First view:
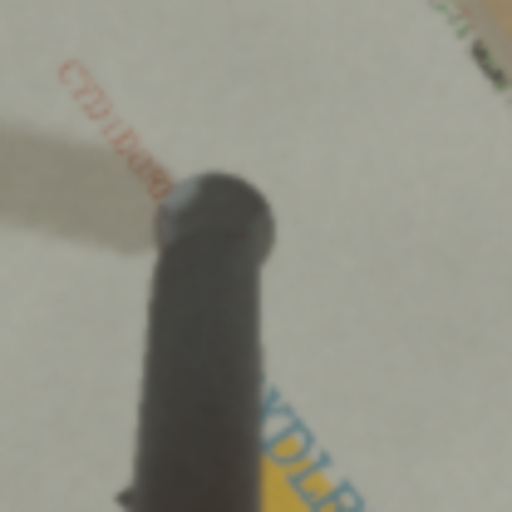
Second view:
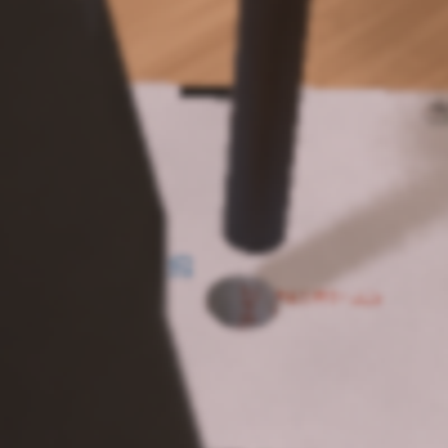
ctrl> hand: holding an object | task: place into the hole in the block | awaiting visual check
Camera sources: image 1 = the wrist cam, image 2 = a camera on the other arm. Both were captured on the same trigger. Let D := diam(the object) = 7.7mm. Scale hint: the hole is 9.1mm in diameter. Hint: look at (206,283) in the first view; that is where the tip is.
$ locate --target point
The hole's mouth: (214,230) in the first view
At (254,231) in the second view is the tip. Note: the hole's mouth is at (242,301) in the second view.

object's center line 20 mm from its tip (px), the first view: (201,401)
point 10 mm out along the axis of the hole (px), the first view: (212,280)
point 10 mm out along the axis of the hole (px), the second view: (247,242)
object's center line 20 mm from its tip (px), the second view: (265,100)
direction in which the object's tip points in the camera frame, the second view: [-0.02, 0.75, 0.66]
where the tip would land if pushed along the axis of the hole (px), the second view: (248,301)
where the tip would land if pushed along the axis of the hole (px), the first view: (208,224)
